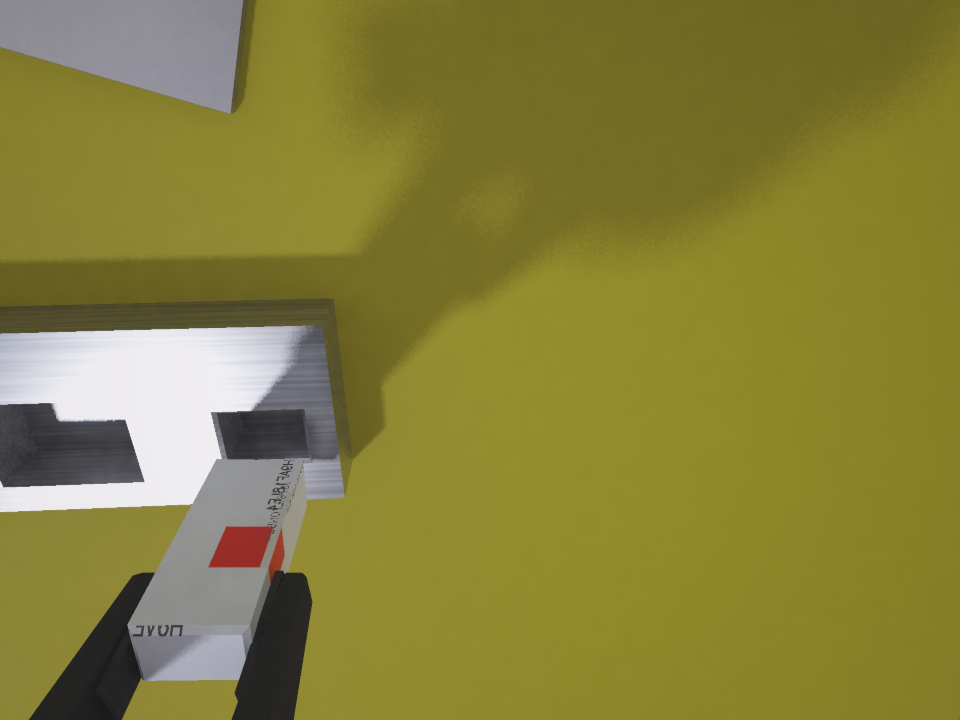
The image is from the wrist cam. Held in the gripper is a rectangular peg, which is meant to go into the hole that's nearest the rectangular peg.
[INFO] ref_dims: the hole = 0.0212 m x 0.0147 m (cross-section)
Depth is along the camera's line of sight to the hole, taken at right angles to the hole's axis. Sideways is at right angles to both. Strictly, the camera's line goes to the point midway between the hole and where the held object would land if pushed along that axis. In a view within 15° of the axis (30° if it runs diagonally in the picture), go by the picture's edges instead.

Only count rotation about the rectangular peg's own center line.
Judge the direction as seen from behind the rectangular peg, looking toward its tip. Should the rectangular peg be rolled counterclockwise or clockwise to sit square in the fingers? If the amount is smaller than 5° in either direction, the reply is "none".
none

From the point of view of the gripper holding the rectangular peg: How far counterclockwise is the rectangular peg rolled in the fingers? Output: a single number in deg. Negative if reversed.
-4

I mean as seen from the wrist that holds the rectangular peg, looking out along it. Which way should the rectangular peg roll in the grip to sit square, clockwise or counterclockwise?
counterclockwise
